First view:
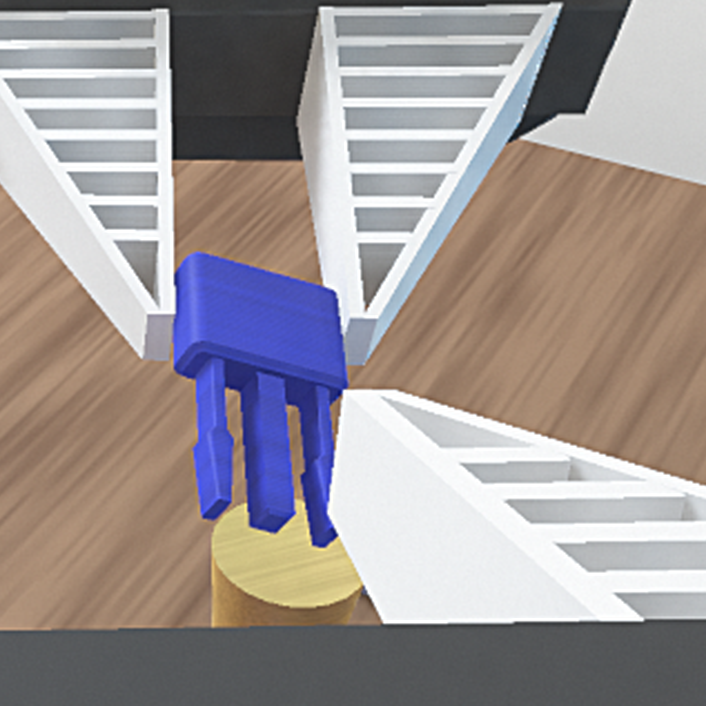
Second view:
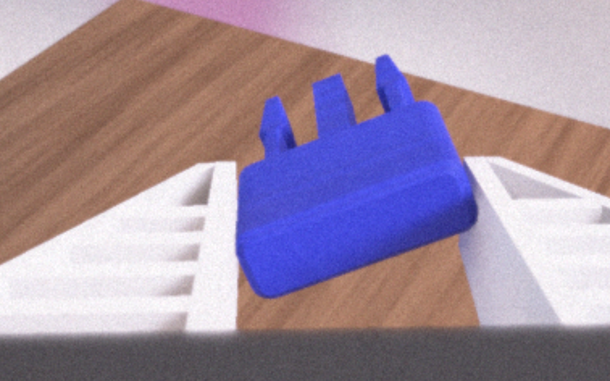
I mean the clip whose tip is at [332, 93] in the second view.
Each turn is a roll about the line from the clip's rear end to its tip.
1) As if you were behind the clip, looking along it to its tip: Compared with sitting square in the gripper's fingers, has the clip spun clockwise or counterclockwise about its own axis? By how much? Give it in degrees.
Counterclockwise, 21°
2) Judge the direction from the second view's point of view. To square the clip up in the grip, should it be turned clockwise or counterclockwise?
Clockwise
